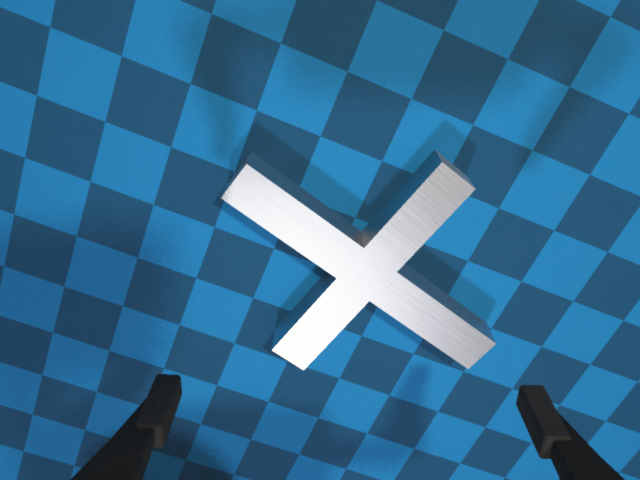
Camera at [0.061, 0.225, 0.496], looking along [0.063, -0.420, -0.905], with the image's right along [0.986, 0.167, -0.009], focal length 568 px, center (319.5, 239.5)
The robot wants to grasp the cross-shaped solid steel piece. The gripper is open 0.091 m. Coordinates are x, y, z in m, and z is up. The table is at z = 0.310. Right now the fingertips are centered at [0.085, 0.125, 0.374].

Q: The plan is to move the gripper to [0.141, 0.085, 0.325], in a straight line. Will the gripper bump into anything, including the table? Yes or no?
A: No

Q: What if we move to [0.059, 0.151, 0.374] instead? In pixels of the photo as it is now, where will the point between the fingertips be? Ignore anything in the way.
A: [269, 296]

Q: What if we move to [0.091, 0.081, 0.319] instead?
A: [338, 386]
